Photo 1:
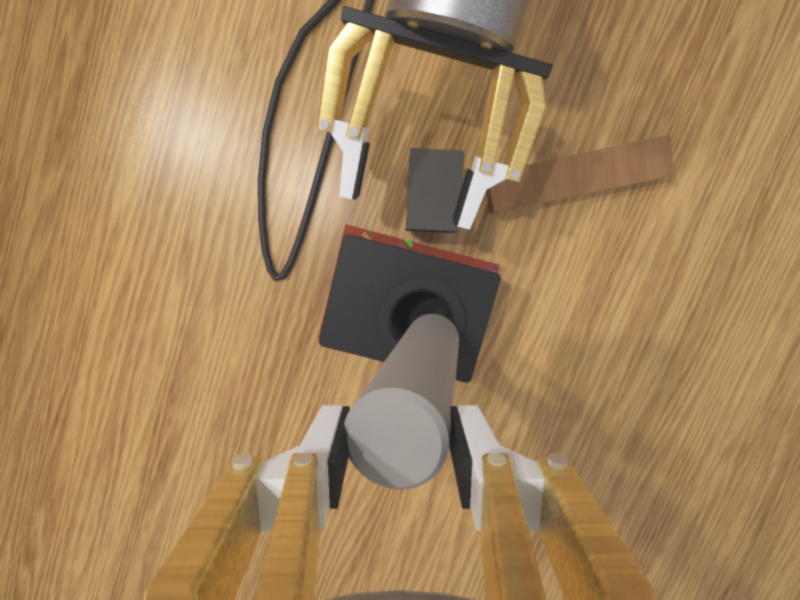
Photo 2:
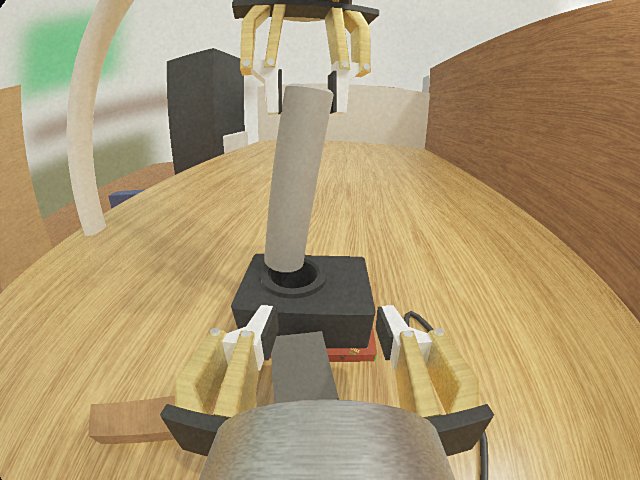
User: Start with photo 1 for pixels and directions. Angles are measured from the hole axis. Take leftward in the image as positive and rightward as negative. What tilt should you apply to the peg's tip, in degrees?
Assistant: 9°
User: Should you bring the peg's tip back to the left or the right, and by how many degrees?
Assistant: The left, 9°
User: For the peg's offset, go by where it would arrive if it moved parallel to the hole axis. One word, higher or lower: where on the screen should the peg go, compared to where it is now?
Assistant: higher
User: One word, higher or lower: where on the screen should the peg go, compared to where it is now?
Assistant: higher
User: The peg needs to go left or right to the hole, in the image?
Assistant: Left
